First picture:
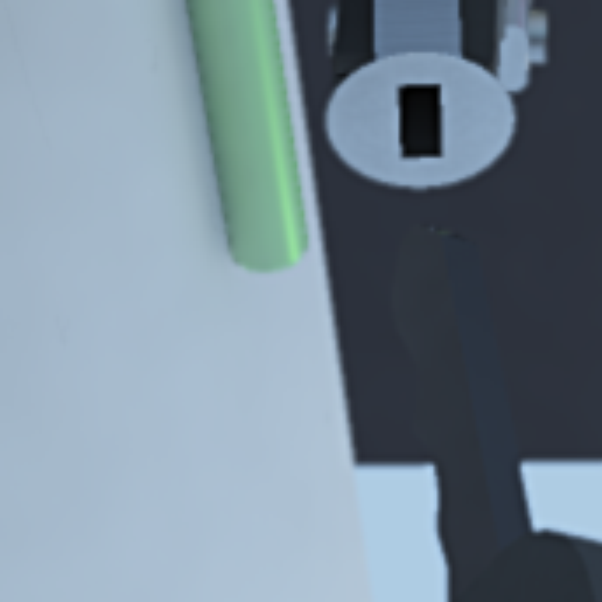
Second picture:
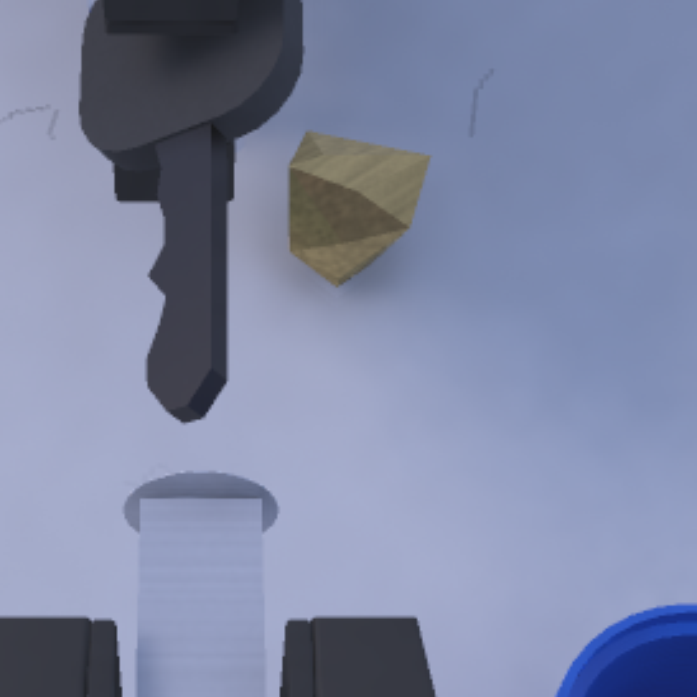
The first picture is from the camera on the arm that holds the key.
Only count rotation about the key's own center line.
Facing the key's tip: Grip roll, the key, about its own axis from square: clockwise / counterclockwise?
Counterclockwise
